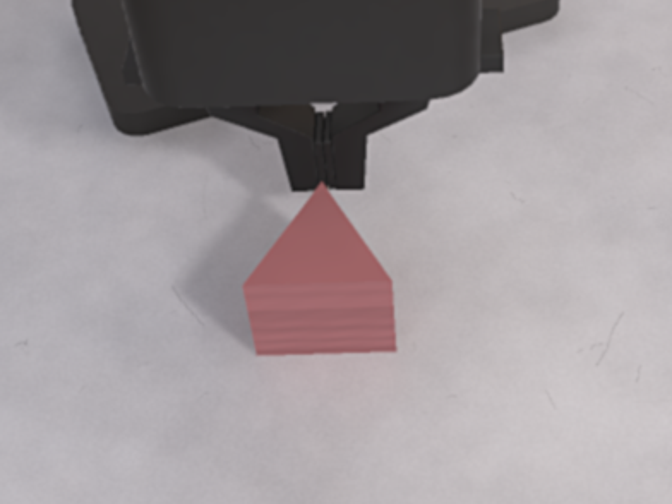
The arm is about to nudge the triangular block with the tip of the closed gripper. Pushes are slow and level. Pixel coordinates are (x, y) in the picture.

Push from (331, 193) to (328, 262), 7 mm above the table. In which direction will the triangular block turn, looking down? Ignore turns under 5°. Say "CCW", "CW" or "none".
none
